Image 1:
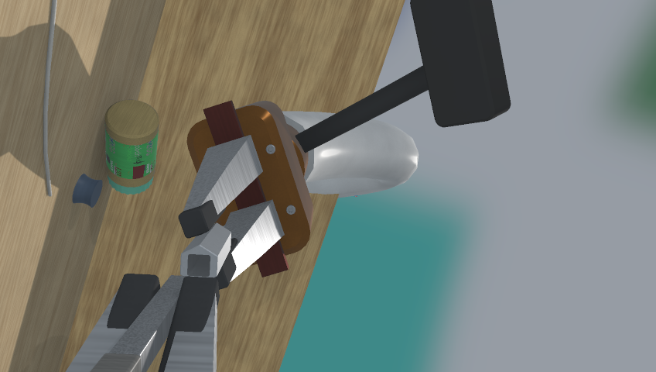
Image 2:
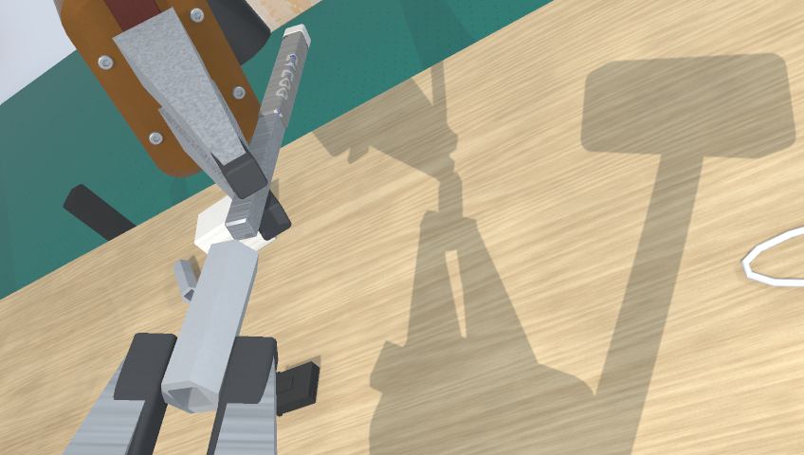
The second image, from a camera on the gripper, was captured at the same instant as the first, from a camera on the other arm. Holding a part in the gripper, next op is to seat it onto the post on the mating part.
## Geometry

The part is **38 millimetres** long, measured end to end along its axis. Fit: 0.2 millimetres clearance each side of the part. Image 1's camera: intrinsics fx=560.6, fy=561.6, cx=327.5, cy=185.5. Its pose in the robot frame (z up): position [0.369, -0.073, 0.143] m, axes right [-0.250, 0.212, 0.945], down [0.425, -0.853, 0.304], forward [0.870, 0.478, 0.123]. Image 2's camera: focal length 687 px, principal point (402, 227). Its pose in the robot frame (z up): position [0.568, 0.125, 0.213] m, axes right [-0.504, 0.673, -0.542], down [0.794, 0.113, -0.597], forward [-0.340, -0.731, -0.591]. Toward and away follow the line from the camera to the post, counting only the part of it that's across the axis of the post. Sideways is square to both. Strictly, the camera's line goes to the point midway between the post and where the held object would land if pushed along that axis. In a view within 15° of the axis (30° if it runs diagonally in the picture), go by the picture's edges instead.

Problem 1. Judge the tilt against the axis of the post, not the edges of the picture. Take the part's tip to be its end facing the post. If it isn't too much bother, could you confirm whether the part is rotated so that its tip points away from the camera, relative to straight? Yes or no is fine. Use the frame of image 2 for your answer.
No
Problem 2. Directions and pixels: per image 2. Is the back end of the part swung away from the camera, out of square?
Yes
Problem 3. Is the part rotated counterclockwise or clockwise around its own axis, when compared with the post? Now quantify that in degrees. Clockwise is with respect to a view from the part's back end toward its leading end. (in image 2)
counterclockwise, 1°
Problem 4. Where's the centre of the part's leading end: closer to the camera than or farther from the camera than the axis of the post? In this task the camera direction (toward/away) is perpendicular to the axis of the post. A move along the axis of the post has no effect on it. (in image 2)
closer
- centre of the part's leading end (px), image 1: (198, 265)
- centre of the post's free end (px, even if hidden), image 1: (181, 285)
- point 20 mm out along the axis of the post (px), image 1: (196, 264)
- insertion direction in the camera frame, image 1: [0.02, 0.16, -0.99]
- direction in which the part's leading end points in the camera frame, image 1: [0.06, 0.11, -0.99]
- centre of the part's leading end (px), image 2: (234, 256)
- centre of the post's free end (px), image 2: (240, 231)
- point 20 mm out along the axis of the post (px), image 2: (223, 289)
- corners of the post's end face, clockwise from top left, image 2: (226, 226), (245, 221), (254, 236), (235, 241)
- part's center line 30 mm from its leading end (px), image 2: (201, 363)
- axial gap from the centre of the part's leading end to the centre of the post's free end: 11.9 mm
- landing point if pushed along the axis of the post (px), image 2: (244, 223)
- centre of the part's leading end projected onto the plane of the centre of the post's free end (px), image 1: (190, 278)
